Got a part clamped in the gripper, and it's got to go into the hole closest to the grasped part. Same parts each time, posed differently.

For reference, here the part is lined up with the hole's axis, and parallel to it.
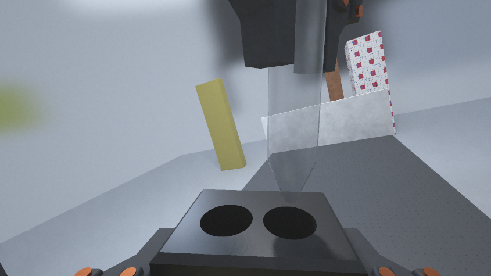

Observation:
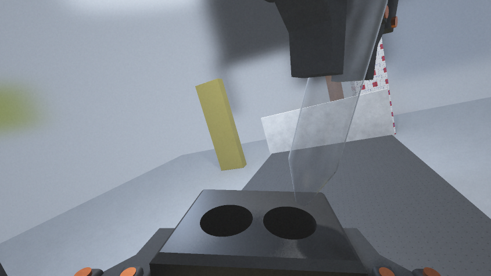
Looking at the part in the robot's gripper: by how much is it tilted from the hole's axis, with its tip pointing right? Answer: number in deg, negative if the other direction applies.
-11
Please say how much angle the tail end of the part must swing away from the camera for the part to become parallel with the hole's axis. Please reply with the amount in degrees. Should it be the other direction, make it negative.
-3
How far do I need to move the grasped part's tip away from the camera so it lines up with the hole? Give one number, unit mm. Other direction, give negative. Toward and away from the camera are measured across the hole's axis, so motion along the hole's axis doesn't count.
-2.2
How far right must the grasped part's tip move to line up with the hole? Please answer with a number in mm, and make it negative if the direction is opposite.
-4.9
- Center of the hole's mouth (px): [289, 220]
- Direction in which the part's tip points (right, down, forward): [-0.20, 0.96, 0.19]
